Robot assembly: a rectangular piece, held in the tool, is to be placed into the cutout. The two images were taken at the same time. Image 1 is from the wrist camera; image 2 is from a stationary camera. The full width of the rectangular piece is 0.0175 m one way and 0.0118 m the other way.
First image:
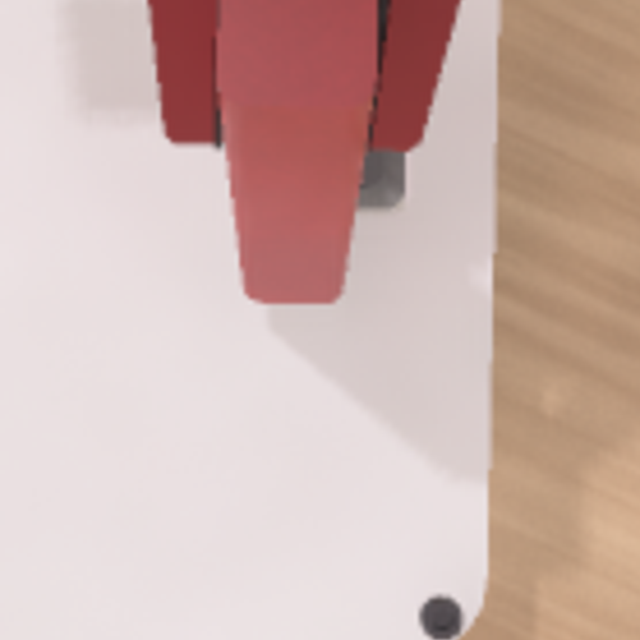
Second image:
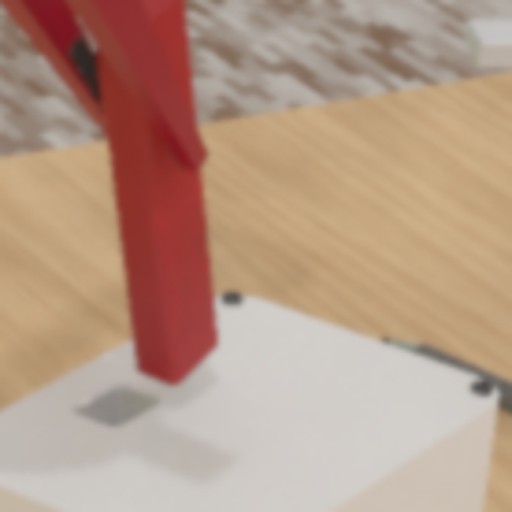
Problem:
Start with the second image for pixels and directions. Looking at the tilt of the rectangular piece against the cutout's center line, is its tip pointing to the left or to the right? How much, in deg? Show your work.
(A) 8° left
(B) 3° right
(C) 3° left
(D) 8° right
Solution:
Tip at [177, 356]
50 mm back along its center line: [156, 170]
If it were straight, that would be at [192, 138]
The difference has a component of 33.8 px to the left
At about 4.85 px/mm, that's 33.8 / 4.85 = 7.0 mm
Its tail end leans asin(7.0 / 50) = 8° that way, so its tip points to the right
Answer: D

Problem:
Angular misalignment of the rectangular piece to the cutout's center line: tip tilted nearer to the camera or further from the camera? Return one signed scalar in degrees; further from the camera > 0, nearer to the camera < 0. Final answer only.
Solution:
15

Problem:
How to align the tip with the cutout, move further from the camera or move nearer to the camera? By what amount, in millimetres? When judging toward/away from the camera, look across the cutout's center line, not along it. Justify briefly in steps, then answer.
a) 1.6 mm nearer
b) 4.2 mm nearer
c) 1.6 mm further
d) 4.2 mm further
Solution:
Tip at [177, 356], cutout at [117, 403]
Gap along the axis ≈ 10.2 mm
Pushed straight in, it lands at [174, 398]
Its miss has a component of 8.8 px further from the camera
Scale that way ≈ 2.1 px/mm
Offset = 8.8 / 2.1 = 4.2 mm
Answer: b
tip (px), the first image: [294, 229]
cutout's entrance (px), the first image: [356, 136]
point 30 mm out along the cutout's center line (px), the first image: [373, 151]
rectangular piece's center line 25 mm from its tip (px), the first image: [295, 183]
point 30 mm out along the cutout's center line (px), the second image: [124, 277]
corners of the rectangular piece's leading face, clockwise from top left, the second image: [131, 370], [180, 324], [223, 342], [175, 388]
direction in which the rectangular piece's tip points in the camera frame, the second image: [0.14, 0.65, 0.75]
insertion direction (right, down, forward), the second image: [-0.02, 0.82, 0.57]
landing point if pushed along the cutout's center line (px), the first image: [291, 221]

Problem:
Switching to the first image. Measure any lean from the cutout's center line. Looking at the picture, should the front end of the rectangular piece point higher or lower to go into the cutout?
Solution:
higher

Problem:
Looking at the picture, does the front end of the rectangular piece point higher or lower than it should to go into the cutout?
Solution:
lower

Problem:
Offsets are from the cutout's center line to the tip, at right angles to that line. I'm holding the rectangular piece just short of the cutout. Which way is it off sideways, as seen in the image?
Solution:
Left.

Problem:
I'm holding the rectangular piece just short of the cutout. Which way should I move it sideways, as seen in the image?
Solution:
Right.
